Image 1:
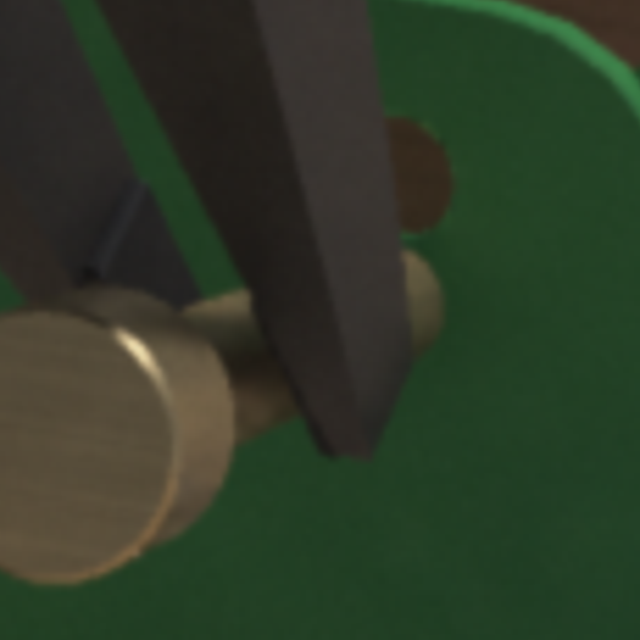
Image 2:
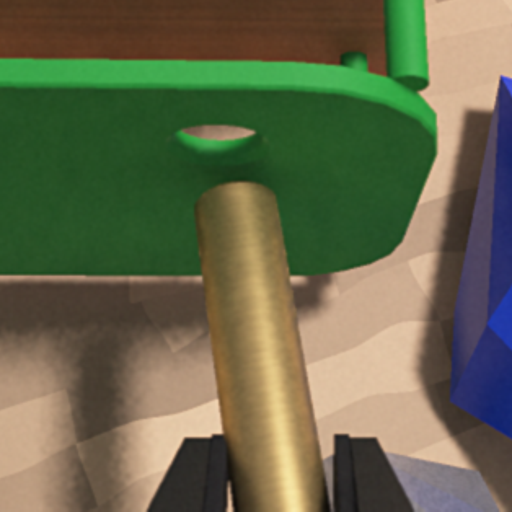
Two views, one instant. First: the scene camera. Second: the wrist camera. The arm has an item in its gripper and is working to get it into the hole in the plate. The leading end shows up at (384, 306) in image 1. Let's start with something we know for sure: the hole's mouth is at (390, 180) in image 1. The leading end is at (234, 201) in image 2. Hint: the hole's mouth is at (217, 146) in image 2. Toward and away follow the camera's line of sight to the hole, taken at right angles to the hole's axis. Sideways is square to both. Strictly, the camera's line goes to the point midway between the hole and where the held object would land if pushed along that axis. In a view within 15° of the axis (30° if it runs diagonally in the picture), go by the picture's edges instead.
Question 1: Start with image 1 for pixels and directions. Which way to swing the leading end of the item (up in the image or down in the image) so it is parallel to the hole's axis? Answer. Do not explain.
Up

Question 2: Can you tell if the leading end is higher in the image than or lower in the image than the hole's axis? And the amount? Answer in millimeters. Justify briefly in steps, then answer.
Leading end at (384, 306), hole at (390, 180)
Gap along the axis ≈ 3.5 mm
Pushed straight in, it lands at (401, 295)
Its miss has a component of 105.4 px down in the image
Scale that way ≈ 11.48 px/mm
Offset = 105.4 / 11.48 = 9.2 mm
Answer: 9.2 mm lower

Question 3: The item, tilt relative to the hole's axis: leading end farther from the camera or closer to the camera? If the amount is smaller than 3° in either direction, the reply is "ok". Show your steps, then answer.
If it were straight, the item would be seen about 30° from end-on
It's seen about 17° from end-on
Its rear end leans 30 - 17 = 13° closer to the camera, so its leading end points farther from the camera
Answer: Farther
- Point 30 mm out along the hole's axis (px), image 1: (229, 269)
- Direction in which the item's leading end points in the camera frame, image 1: [0.25, -0.03, 0.97]
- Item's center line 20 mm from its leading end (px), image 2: (255, 341)
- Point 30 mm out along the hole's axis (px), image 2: (211, 390)
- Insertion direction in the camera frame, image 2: [0.00, -0.91, 0.41]
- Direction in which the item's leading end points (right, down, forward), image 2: [-0.15, -0.81, 0.56]
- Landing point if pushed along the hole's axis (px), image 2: (234, 176)
